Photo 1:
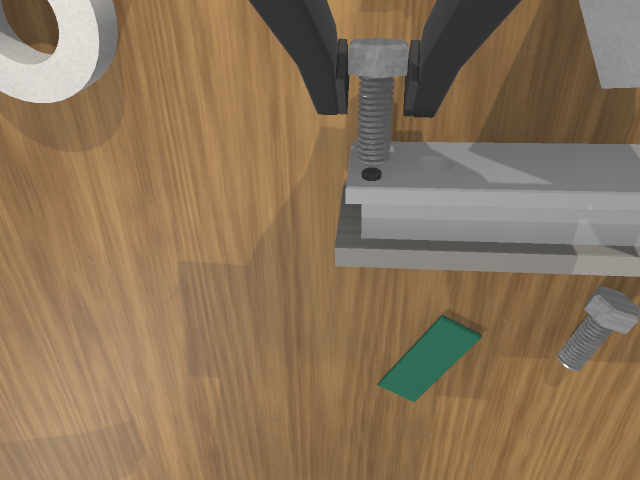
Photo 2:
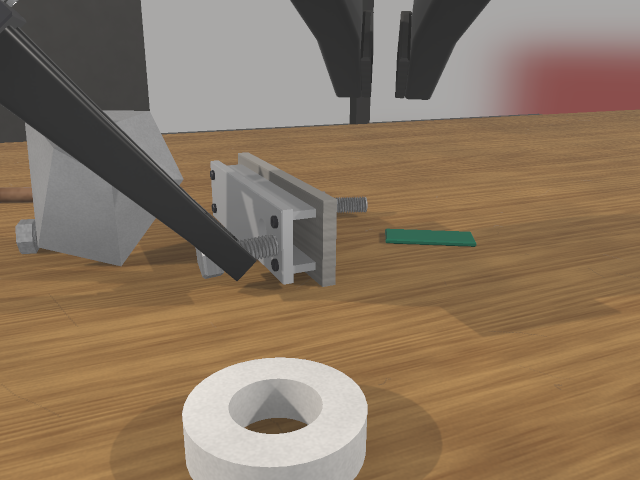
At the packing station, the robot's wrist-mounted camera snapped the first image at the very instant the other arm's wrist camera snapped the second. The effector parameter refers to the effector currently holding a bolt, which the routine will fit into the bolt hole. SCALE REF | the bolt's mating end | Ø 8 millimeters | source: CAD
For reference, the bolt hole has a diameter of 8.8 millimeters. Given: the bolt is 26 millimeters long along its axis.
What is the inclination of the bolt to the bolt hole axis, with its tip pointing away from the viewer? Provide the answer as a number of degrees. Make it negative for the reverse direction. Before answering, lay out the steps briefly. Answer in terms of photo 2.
Tip at [275, 244]
20 mm back along its center line: [218, 255]
If it were straight, that would be at [218, 252]
The difference has a component of 0.6 px away from the viewer
At about 0.72 px/mm, that's 0.6 / 0.72 = 0.8 mm
Its tail end leans asin(0.8 / 20) = 2° that way, so its tip points toward the viewer
=> -2
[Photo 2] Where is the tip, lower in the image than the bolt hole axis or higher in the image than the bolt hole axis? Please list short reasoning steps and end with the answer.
Tip at [275, 244], bolt hole at [262, 230]
Gap along the axis ≈ 0.4 mm
Pushed straight in, it lands at [276, 244]
Its miss has a component of 15.9 px toward the bottom of the picture
Scale that way ≈ 2.79 px/mm
Offset = 15.9 / 2.79 = 5.7 mm
=> lower
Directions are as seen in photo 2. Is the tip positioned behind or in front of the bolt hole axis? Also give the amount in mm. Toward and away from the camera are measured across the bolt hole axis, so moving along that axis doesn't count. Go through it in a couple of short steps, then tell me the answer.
Photo 2: tip at [275, 244], bolt hole at [262, 230]
Photo 1: tip at [372, 159], bolt hole at [433, 164]
Let g be the gap along the axis, d the offset away from photo 2's camera, and s the offset downward in photo 2
s ≈ 5.7 mm
In photo 2 it looks -3.7 mm out along the axis: 0.95 g + 0.31 d = -3.7
In photo 1 it looks -14.2 mm across the axis (right is positive): 0.89 d - 0.45 s = -14.2
Solving: g = 0.4 mm, d = -13.1 mm
=> 13.1 mm in front
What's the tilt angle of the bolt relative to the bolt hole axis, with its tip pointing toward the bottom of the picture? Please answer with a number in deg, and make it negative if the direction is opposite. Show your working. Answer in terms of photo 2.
Tip at [275, 244]
20 mm back along its center line: [218, 255]
If it were straight, that would be at [218, 252]
The difference has a component of 3.5 px toward the bottom of the picture
At about 2.99 px/mm, that's 3.5 / 2.99 = 1.2 mm
Its tail end leans asin(1.2 / 20) = 3° that way, so its tip points toward the top of the picture
=> -3
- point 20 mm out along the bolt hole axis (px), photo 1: [442, 77]
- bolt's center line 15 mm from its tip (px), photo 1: [376, 95]
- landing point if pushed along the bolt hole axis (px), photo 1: [372, 161]
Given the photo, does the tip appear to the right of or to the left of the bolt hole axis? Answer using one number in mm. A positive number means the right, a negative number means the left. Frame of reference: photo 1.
-14.2
